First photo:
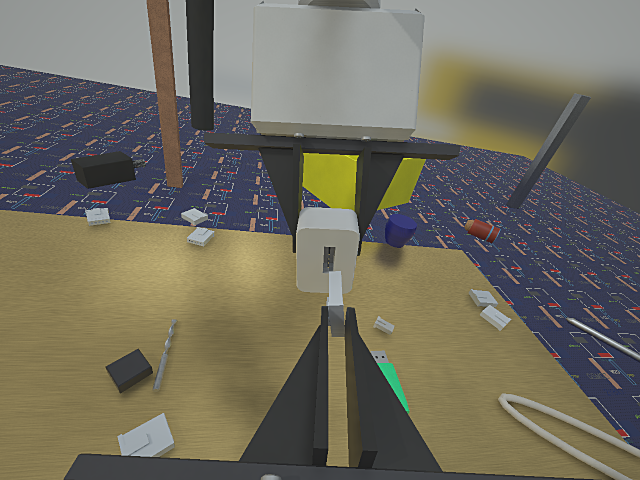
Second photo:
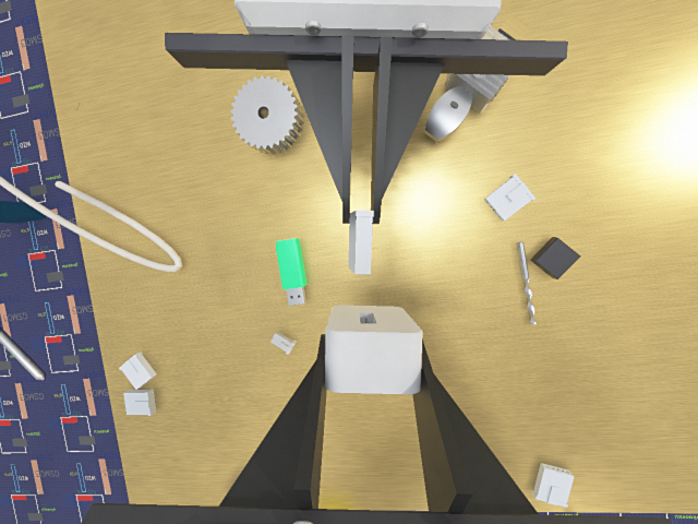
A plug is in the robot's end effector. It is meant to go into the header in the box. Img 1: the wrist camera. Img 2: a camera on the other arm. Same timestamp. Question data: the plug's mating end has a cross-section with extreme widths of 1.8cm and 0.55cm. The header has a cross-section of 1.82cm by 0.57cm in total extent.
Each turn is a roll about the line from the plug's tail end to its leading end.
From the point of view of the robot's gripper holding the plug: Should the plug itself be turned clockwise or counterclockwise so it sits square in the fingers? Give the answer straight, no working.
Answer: Clockwise
